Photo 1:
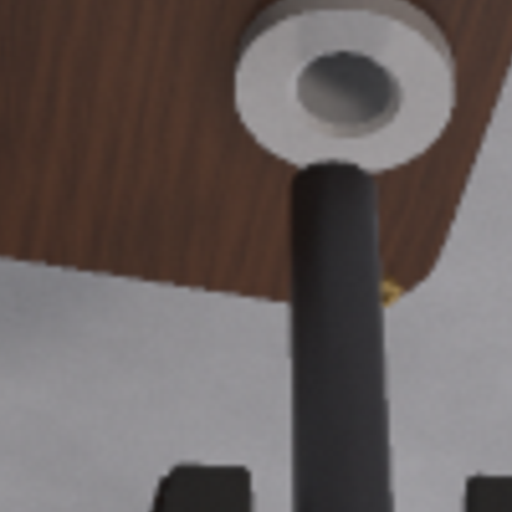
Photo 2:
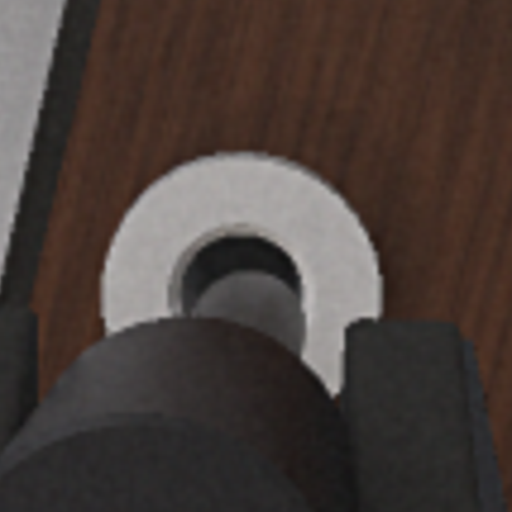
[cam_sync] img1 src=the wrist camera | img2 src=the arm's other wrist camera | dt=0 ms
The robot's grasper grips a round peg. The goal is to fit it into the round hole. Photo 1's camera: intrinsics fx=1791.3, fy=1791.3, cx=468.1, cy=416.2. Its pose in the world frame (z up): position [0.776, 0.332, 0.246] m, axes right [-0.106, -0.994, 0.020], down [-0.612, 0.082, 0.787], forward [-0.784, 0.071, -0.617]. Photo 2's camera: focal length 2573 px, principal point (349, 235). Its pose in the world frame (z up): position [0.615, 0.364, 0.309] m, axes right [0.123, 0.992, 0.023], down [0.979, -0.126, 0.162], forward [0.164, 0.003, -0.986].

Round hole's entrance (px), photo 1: (344, 95)
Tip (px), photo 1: (332, 184)
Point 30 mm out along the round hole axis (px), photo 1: (336, 315)
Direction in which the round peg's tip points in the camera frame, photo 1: [-0.07, -0.81, 0.59]
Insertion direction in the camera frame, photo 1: [-0.02, -0.79, 0.62]
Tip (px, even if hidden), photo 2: (250, 325)
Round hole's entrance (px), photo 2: (241, 295)
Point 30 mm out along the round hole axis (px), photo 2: (233, 376)
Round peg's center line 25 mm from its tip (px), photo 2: (225, 388)
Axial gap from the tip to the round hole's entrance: 12.8 mm
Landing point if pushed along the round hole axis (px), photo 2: (252, 294)
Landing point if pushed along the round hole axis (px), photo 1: (335, 96)

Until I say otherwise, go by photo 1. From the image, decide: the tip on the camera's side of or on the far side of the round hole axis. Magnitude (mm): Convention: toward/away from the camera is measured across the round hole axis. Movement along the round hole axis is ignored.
0.2 mm to the far side

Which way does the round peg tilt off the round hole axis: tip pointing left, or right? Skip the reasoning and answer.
Left

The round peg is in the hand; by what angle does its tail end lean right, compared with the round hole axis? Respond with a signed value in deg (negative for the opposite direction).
3

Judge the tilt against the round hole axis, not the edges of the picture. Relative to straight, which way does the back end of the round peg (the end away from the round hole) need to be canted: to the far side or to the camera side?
Camera side

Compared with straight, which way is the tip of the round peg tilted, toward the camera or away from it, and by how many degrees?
Toward the camera, 2°
